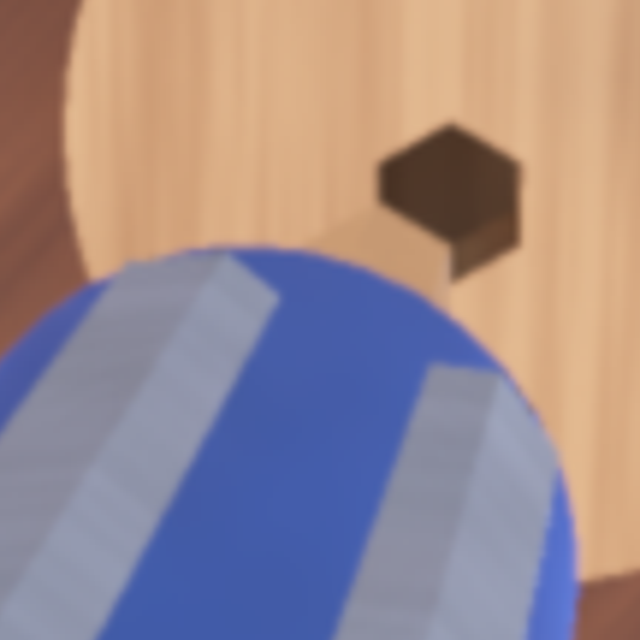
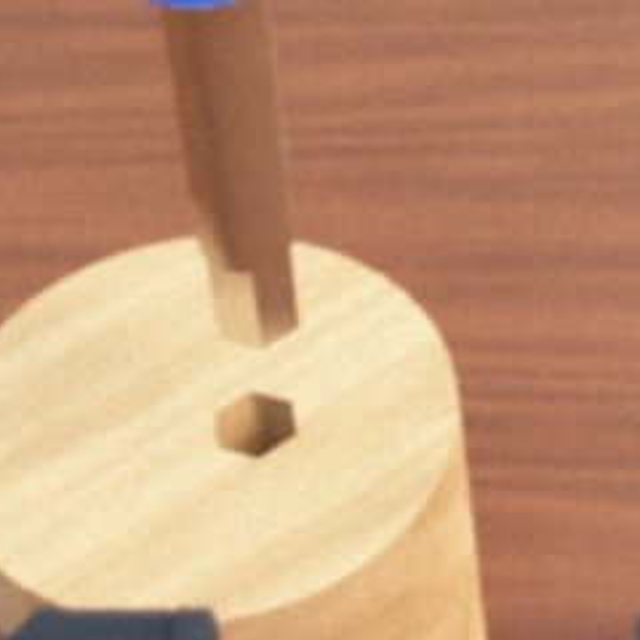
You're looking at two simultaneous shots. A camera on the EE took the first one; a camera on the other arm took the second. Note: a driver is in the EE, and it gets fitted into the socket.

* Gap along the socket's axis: 15.6 mm
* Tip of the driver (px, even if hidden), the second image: [257, 318]
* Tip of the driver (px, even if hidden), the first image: [377, 284]
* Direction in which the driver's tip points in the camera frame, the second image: [-0.01, 0.51, 0.86]

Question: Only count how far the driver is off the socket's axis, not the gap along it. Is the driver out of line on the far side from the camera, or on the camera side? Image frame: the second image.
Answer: On the camera side, 2.9 mm.
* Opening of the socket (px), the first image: [449, 204]

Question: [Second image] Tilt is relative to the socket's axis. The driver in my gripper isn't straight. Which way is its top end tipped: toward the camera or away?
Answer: Toward the camera.

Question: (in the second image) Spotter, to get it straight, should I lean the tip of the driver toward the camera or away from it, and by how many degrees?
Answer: Toward the camera, 5°
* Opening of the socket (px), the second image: [254, 424]
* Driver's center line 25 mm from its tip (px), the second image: [227, 97]

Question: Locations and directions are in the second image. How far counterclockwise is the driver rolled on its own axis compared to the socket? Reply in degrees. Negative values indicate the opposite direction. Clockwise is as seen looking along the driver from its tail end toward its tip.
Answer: 0
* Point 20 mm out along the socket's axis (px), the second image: [219, 260]

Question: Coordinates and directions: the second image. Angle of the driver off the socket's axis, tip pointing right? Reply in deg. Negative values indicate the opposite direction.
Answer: -2

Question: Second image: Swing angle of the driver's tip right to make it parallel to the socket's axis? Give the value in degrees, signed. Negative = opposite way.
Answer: +2
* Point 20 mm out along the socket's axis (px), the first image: [455, 295]
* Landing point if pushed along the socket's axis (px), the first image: [378, 215]
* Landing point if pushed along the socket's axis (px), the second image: [282, 443]
